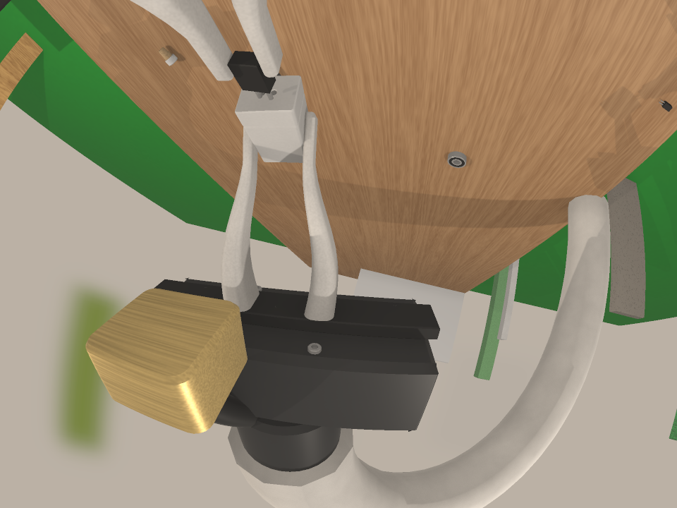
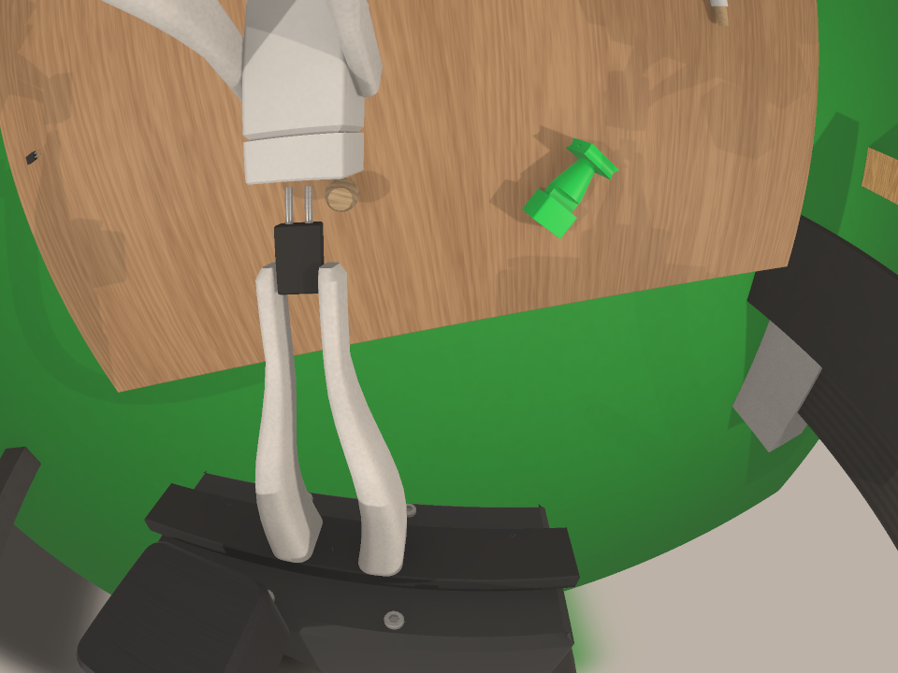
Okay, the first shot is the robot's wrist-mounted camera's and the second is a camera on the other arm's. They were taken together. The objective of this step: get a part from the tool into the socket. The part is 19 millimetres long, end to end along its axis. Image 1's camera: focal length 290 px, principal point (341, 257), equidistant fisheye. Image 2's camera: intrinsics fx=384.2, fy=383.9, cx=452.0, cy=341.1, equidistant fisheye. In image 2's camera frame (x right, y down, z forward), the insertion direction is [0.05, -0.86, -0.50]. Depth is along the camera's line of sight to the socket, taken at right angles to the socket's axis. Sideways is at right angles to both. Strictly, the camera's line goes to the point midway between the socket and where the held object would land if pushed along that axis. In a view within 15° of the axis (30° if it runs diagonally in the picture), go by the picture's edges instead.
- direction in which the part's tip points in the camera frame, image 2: [0.05, -0.92, -0.39]
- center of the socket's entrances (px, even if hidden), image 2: (306, 176)

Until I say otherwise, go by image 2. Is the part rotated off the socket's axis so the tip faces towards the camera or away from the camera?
away
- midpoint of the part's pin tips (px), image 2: (298, 186)
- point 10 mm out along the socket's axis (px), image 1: (259, 69)
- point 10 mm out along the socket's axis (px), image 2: (309, 230)

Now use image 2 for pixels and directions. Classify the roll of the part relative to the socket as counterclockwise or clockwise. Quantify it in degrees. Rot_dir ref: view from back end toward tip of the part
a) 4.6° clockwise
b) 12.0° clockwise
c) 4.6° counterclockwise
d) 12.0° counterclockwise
b
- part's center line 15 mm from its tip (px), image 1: (249, 66)
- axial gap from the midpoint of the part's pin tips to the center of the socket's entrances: 1.5 mm
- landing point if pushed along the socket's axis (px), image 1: (266, 100)
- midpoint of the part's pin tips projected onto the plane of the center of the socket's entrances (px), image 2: (298, 178)

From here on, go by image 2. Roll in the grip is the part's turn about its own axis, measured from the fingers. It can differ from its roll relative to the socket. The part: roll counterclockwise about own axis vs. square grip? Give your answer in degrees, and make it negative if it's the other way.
-12.0
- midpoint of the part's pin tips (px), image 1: (265, 97)
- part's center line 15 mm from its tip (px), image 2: (300, 272)

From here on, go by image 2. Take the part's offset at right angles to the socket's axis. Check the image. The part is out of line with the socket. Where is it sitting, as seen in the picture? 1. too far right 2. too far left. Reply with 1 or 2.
2
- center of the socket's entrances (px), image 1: (267, 92)

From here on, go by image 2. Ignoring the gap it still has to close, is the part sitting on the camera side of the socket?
Yes

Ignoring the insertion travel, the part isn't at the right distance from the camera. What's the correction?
Move it farther from the camera.

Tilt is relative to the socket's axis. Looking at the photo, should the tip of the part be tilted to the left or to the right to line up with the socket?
To the left.

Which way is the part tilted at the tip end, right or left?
Right

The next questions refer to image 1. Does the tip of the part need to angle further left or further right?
Further left

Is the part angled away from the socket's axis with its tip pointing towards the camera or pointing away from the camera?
away
